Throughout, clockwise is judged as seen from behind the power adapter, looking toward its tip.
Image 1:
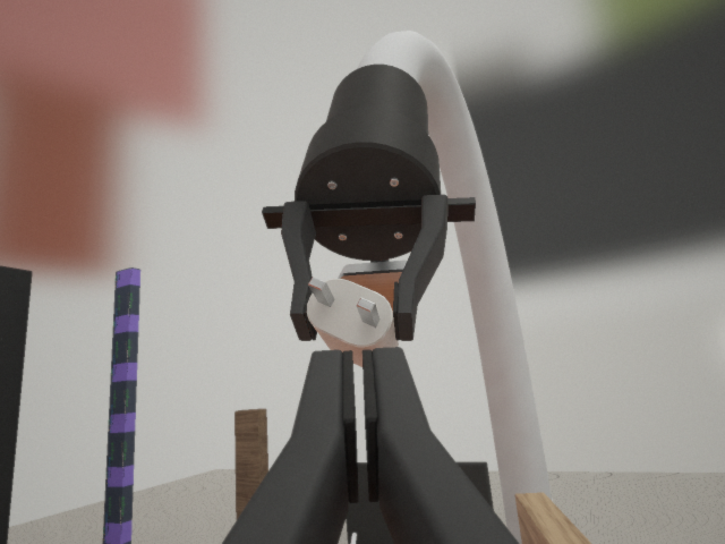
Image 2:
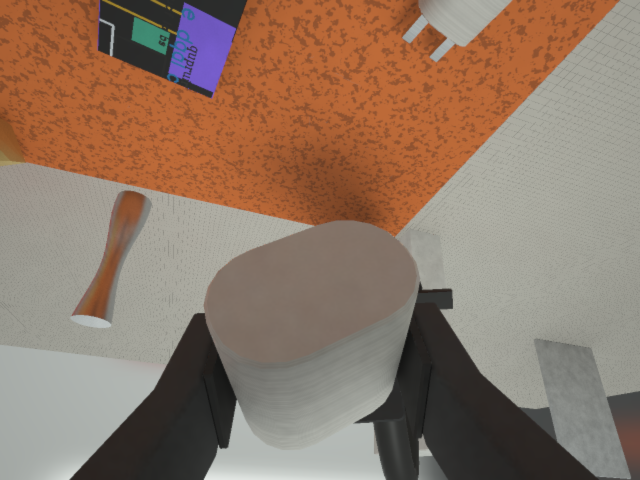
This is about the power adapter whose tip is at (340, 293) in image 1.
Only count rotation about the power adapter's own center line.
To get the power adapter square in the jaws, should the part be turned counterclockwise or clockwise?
Clockwise
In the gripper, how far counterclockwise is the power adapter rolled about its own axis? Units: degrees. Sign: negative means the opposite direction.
25
